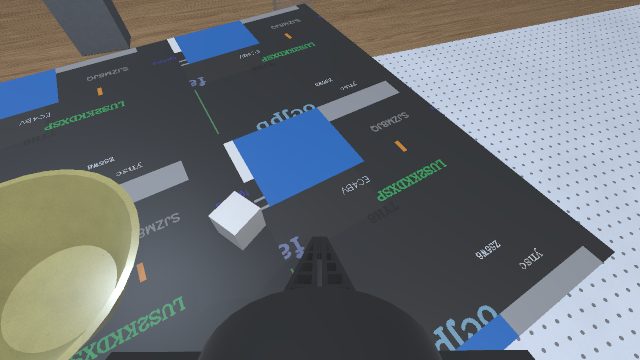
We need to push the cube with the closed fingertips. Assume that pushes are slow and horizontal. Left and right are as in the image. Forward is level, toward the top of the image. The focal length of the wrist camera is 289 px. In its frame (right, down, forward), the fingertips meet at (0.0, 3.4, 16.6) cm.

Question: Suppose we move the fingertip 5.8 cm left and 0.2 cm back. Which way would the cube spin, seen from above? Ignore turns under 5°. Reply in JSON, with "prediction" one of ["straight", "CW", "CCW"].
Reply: {"prediction": "CW"}

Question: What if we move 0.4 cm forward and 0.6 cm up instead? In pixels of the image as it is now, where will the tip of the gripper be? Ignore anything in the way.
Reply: (319, 228)

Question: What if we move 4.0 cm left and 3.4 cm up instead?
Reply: (235, 209)
